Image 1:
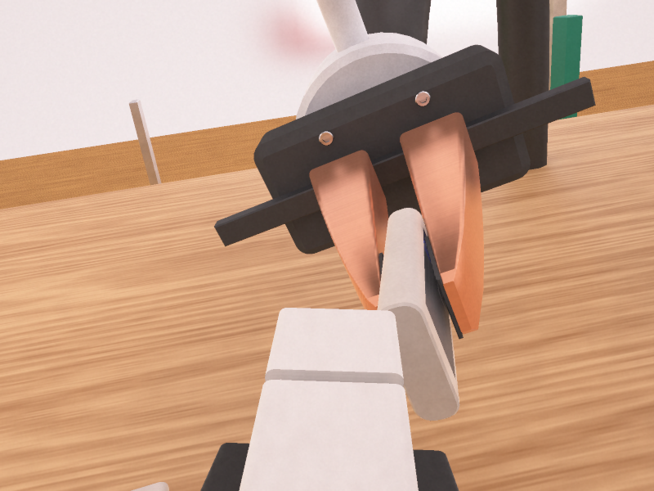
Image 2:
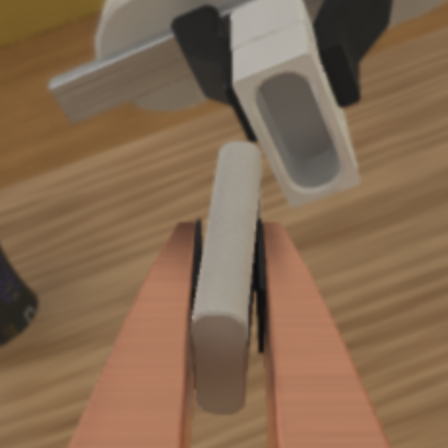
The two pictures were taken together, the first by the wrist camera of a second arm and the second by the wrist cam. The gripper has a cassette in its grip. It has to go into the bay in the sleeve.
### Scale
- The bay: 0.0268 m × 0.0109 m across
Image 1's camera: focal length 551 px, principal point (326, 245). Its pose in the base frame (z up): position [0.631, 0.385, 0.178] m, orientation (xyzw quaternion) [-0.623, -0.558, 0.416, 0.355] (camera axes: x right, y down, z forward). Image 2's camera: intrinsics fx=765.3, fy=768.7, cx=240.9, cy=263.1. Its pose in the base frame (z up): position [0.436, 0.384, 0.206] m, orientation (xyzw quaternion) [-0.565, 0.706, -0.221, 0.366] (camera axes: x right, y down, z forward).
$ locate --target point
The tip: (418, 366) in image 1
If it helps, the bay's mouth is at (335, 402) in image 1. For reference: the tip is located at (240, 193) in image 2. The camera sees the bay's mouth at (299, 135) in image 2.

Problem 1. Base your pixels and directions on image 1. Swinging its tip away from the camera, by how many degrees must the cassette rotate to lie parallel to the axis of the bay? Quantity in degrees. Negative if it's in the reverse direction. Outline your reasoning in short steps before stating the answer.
Tip at (418, 366)
30 mm back along its center line: (418, 280)
If it were straight, that would be at (403, 278)
The difference has a component of 1.7 px away from the camera
At about 4.15 px/mm, that's 1.7 / 4.15 = 0.4 mm
Its tail end leans asin(0.4 / 30) = 1° that way, so its tip points towards the camera
=> 1
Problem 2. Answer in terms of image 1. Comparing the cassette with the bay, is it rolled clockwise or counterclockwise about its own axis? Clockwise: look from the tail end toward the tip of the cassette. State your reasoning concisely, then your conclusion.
Across its tip, its midline runs from (398, 371) to (439, 360)
Matched to the bay, that would run from (396, 363) to (440, 368)
So it's rolled about 24° clockwise
=> clockwise
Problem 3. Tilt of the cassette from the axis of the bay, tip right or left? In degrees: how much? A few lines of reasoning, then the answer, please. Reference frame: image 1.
Tip at (418, 366)
30 mm back along its center line: (418, 280)
If it were straight, that would be at (403, 278)
The difference has a component of 14.7 px right
At about 4.75 px/mm, that's 14.7 / 4.75 = 3.1 mm
Its tail end leans asin(3.1 / 30) = 6° that way, so its tip points left
=> 6 degrees left
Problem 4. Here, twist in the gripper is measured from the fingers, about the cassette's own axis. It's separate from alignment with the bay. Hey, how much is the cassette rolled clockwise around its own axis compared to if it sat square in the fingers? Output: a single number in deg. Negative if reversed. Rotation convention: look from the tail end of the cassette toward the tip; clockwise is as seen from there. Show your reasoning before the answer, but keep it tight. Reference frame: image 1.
Across its tip, its midline runs from (398, 371) to (439, 360)
Square in the fingers, that would run from (398, 371) to (439, 360)
So it's rolled about 0°
=> 0
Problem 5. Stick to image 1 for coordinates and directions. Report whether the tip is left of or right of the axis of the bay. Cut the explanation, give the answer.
right
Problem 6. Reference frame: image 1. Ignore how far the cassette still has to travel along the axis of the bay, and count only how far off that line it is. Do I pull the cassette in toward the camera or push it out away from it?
Pull it in toward the camera, 2.3 mm.
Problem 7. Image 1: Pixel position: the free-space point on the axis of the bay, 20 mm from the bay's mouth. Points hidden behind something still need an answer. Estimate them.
(338, 326)
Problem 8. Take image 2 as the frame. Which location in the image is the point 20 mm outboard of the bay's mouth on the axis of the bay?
(308, 194)
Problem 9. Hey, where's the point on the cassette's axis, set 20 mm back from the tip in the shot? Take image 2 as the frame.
(231, 264)
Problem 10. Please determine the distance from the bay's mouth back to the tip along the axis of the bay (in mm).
10.5
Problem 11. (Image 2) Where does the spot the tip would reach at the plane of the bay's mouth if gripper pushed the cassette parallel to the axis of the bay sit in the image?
(239, 163)
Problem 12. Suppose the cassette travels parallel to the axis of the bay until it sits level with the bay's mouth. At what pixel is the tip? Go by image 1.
(426, 410)
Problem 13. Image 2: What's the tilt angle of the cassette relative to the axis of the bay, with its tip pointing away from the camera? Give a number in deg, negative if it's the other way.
-2
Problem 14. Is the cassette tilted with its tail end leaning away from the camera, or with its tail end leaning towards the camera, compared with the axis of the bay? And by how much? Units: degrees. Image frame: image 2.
2 degrees away
